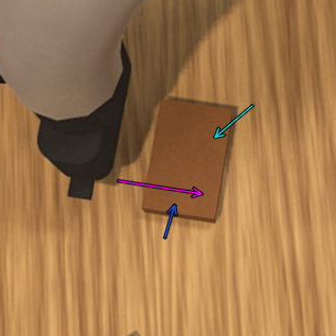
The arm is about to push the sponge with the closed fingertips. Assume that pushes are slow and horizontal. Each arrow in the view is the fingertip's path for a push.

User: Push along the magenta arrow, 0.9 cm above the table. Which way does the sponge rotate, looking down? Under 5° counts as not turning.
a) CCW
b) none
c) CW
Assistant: a
